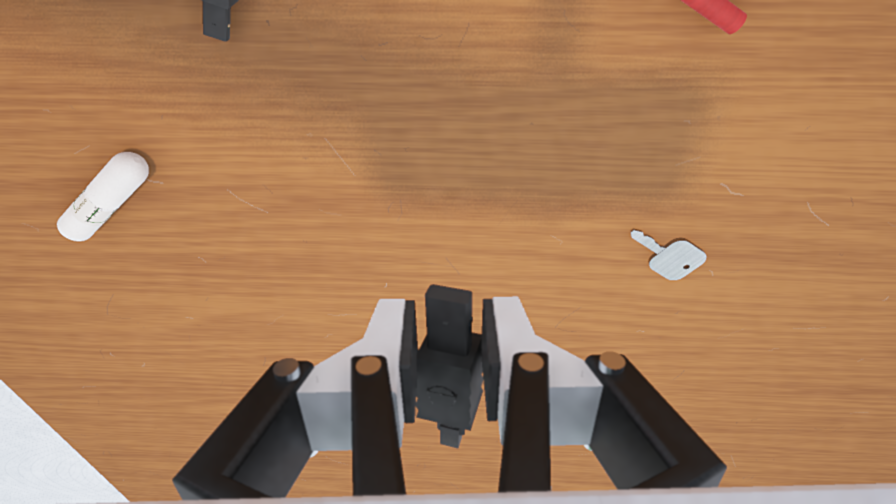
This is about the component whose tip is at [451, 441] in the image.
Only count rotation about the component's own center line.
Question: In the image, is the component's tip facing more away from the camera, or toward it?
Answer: away

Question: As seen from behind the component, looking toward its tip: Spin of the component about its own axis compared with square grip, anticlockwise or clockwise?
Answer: clockwise
